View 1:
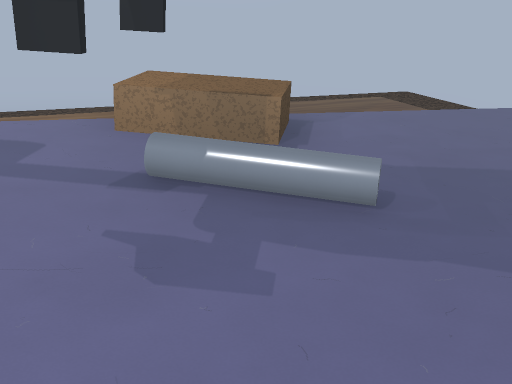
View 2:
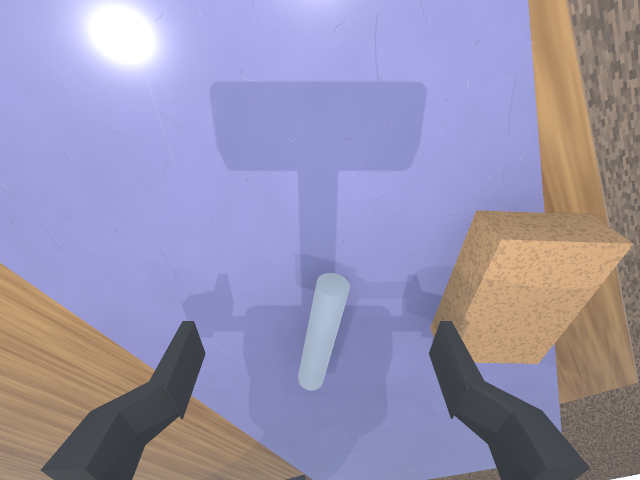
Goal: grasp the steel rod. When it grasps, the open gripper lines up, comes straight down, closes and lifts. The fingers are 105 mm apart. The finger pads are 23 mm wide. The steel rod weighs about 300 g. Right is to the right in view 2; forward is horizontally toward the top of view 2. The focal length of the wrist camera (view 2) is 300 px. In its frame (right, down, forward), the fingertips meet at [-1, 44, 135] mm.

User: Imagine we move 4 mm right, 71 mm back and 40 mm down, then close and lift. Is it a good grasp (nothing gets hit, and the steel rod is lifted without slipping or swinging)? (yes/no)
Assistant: no
